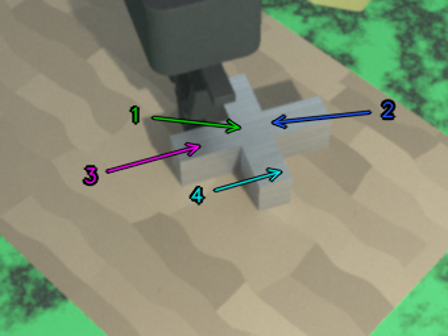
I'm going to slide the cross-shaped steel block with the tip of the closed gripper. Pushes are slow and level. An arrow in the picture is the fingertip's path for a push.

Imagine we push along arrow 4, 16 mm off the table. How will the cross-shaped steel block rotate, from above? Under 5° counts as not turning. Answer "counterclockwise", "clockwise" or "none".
counterclockwise
